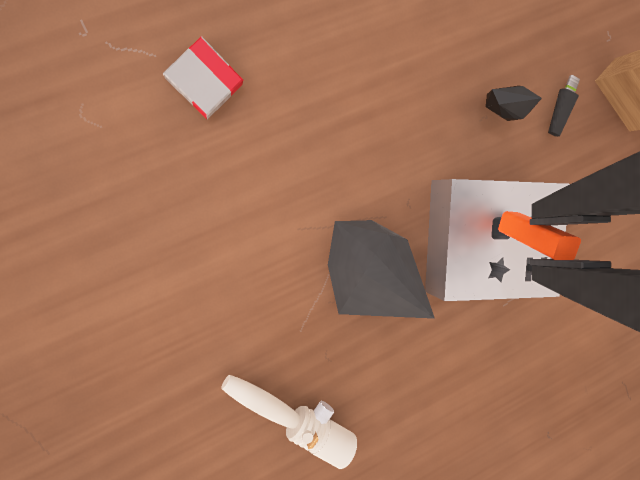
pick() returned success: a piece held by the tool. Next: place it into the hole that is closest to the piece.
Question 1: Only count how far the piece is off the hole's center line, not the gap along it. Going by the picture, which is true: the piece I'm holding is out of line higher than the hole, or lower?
higher

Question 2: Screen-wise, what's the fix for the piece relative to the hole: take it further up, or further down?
Take it further down on the screen.

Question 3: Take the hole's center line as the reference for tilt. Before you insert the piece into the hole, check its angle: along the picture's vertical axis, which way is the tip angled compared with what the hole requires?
Up

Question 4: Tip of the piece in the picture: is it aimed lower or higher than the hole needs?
higher

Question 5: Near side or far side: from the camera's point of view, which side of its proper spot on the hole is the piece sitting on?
Far side

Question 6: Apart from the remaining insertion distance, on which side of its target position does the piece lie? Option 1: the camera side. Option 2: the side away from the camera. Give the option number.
2
